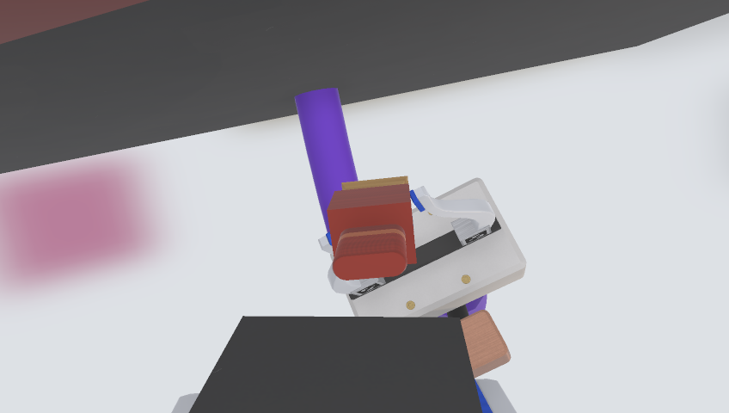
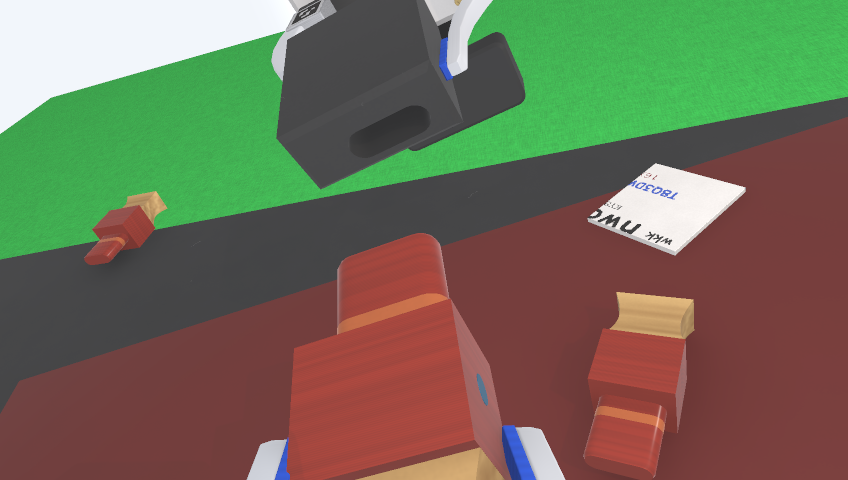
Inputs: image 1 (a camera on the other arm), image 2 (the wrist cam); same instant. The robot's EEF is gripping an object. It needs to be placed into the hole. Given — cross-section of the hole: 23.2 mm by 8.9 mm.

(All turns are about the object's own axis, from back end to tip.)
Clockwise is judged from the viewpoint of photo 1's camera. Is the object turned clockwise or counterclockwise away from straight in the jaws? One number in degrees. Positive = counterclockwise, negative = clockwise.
-21.6
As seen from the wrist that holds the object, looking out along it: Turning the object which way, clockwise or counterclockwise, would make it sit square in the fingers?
Clockwise
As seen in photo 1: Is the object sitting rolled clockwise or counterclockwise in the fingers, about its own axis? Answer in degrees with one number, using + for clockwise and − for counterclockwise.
+21.6
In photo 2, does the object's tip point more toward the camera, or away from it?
Away
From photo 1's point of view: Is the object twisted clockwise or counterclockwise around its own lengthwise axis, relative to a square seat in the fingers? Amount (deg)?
21.6 deg clockwise
